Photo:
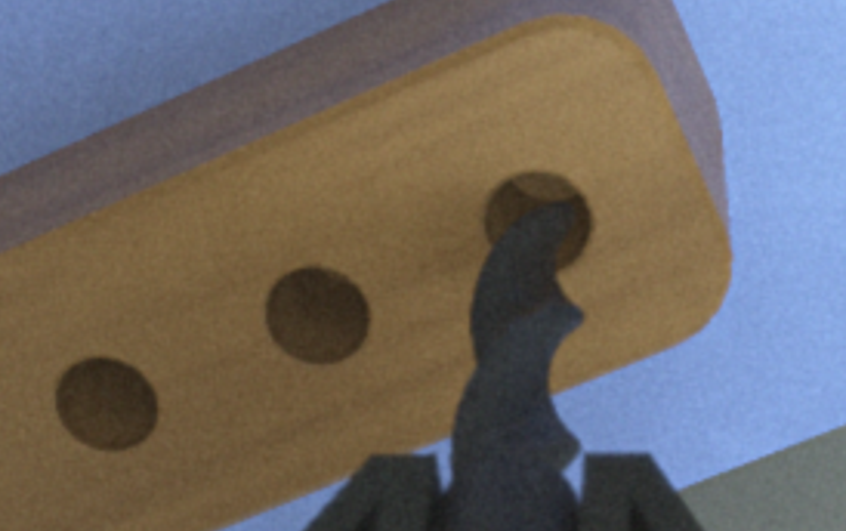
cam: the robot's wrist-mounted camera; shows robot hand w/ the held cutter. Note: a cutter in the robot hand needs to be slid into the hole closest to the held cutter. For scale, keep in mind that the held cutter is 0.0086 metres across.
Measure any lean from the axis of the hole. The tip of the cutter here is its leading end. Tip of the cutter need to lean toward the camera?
No
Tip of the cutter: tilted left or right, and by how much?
Left by 2°
